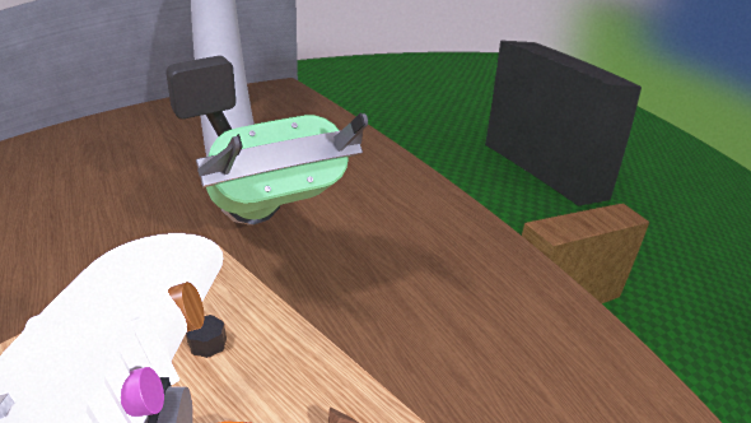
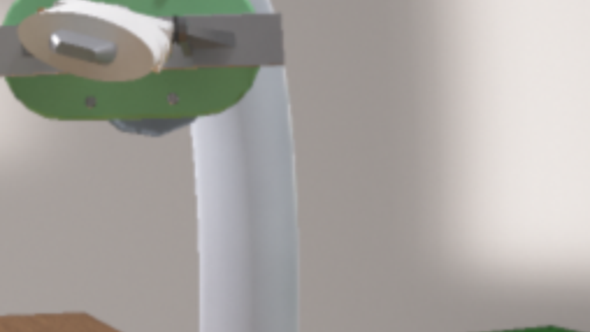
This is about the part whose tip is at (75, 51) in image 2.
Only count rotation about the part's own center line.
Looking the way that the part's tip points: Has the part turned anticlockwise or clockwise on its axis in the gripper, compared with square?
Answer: Anticlockwise

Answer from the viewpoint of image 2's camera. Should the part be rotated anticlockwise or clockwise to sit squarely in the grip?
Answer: Anticlockwise

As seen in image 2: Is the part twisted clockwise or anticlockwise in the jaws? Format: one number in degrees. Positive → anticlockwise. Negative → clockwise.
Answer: -17
